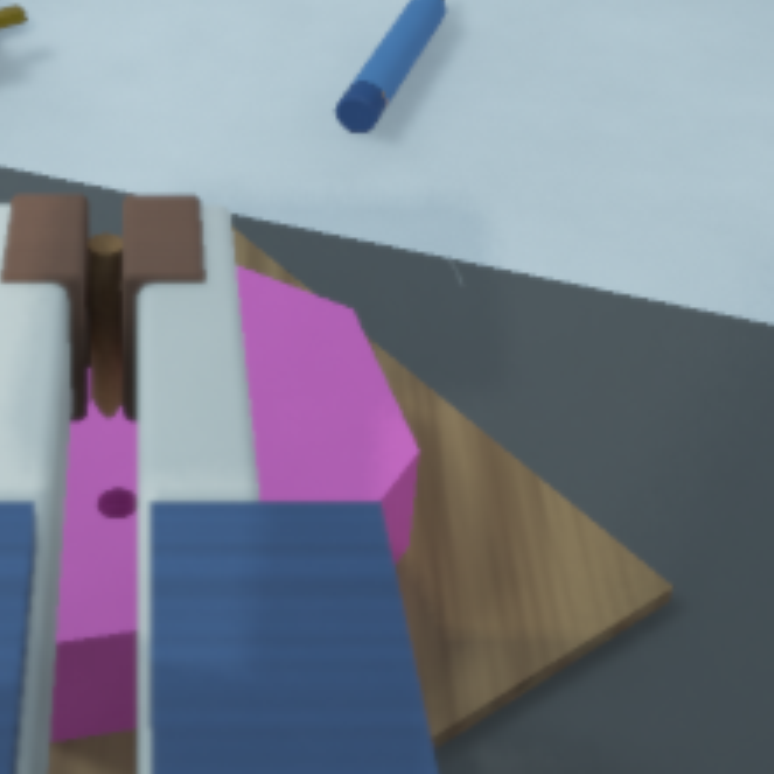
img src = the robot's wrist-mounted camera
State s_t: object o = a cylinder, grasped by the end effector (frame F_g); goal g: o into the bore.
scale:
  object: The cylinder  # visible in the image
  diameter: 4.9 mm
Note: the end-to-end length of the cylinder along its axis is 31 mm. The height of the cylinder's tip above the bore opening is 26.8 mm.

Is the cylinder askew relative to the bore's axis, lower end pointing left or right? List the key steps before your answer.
Lower end at (108, 413)
30 mm back along its center line: (105, 249)
If it were straight, that would be at (96, 249)
The difference has a component of 9.0 px right
At about 7.29 px/mm, that's 9.0 / 7.29 = 1.2 mm
Its back end leans asin(1.2 / 30) = 2° that way, so its lower end points left
So: Left

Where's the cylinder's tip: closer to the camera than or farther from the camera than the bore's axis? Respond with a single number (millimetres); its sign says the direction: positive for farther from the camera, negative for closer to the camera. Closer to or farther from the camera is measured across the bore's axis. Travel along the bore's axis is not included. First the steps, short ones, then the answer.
Lower end at (108, 413), bore at (117, 502)
Gap along the axis ≈ 26.8 mm
Pushed straight in, it lands at (117, 537)
Its miss has a component of 34.4 px closer to the camera
Scale that way ≈ 4.54 px/mm
Offset = 34.4 / 4.54 = 7.6 mm
So: -7.6
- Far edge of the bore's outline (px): (116, 488)
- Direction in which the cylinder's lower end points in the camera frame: [0.00, 0.83, 0.56]
